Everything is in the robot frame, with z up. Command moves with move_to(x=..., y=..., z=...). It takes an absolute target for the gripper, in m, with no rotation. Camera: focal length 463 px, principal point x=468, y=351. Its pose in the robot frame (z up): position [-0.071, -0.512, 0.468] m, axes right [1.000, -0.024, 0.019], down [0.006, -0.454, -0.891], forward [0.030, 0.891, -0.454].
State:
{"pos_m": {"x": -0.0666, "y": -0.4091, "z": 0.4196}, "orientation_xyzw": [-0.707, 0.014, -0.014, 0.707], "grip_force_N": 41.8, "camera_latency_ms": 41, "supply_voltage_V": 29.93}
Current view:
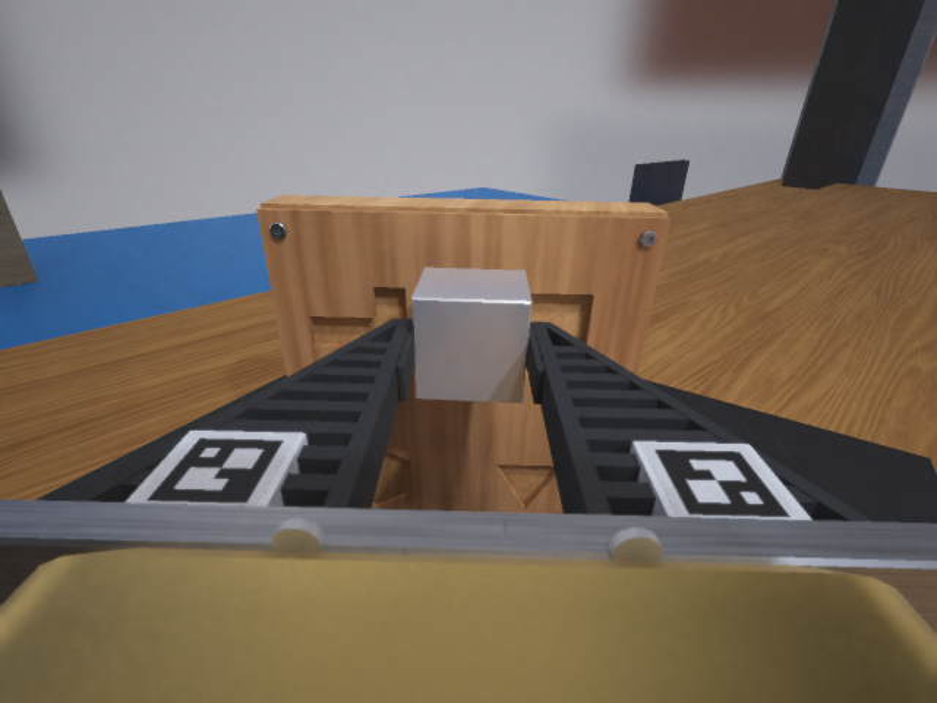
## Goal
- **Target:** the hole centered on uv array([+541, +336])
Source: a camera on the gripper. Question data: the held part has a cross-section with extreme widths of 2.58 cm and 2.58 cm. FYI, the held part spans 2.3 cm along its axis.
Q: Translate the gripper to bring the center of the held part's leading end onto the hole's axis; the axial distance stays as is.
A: move_to(x=-0.0450, y=-0.4100, z=0.4061)
